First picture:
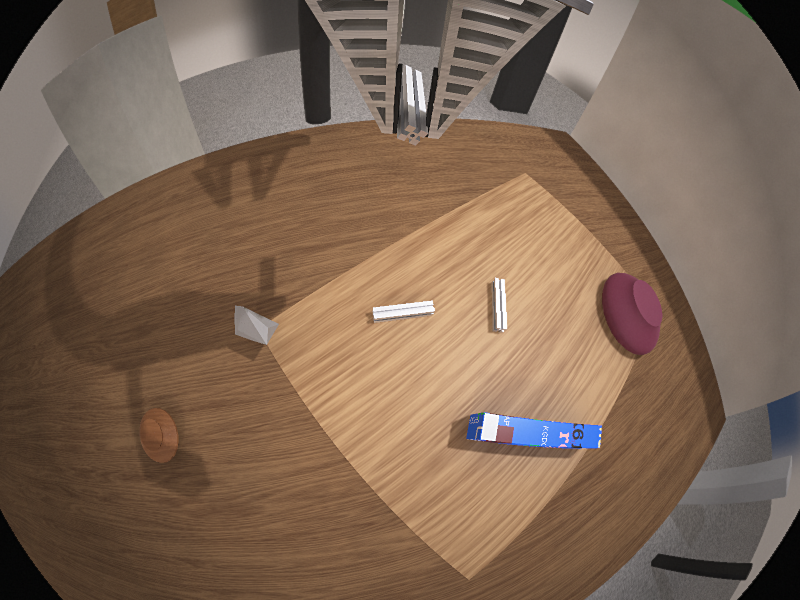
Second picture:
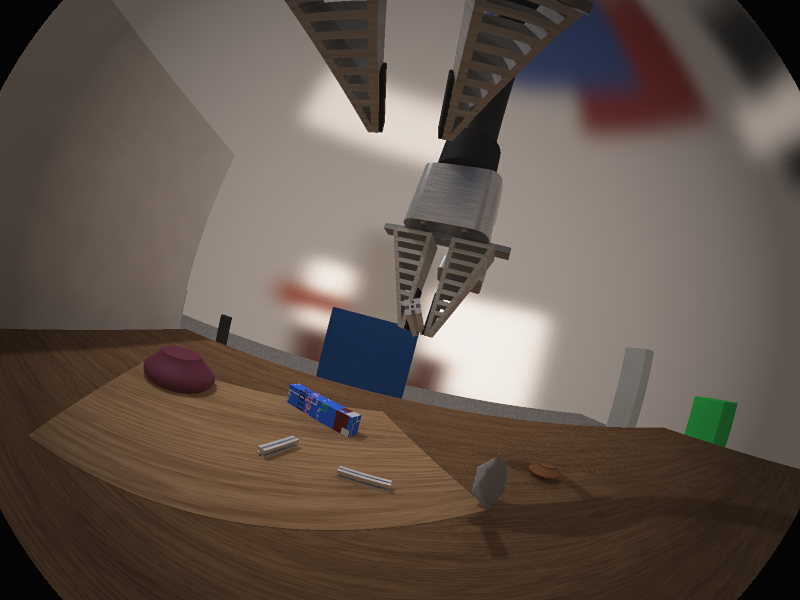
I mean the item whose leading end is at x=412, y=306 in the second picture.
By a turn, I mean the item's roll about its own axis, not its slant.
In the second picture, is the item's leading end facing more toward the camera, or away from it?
toward
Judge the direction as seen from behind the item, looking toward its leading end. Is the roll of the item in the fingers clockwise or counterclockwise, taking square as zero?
clockwise
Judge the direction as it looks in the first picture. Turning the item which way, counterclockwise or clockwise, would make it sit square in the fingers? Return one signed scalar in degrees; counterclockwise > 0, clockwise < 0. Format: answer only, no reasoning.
28
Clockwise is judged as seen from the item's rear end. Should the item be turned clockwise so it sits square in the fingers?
no
